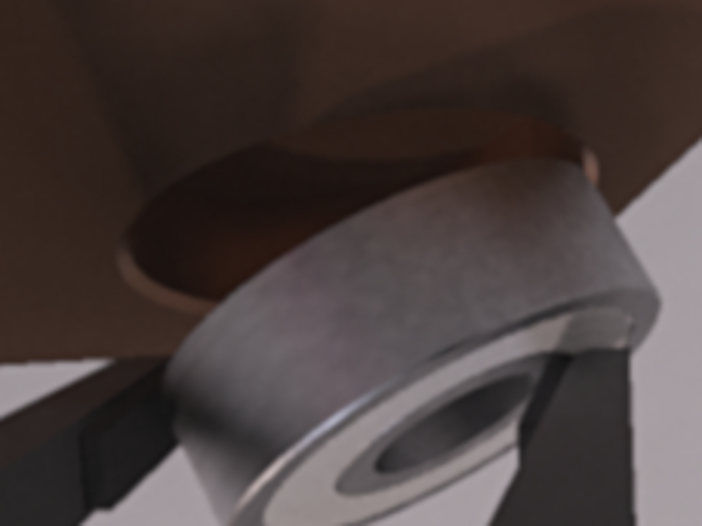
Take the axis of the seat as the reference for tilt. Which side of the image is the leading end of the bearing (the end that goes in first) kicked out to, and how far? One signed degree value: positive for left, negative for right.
16°

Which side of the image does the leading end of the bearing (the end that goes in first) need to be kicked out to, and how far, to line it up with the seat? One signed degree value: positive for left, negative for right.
-16°

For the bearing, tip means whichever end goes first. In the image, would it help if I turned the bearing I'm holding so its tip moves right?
Yes

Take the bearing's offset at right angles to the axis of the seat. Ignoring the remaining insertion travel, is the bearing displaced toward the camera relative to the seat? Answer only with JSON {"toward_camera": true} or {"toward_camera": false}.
{"toward_camera": true}

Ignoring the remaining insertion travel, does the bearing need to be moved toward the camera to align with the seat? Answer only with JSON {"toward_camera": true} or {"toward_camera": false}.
{"toward_camera": false}
